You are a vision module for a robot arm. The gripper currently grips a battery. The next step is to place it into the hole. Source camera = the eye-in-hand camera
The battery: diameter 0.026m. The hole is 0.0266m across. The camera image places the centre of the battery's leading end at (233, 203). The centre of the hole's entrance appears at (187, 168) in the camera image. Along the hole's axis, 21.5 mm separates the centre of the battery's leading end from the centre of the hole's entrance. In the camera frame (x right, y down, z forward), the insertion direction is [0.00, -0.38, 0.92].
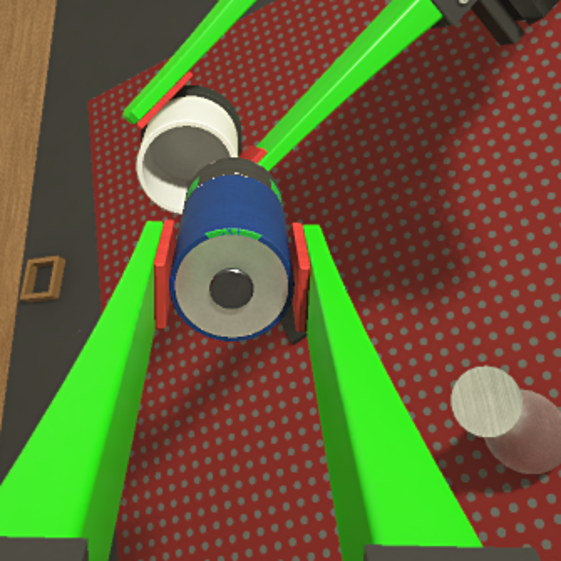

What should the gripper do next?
Swing the battery's rear end 3.5 degrees further from the camera, pivoting on its tip. Shift the battery 13.5 mm to the left and 0.6 mm nearer to the camera. Then push it straight in.
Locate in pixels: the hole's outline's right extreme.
(232, 171)
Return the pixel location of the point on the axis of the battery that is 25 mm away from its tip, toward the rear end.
(232, 239)
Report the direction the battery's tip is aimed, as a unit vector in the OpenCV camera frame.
[0.01, -0.32, 0.95]
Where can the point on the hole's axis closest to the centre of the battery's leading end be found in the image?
(183, 198)
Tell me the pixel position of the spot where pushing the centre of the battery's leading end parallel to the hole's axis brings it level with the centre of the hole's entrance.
(233, 173)
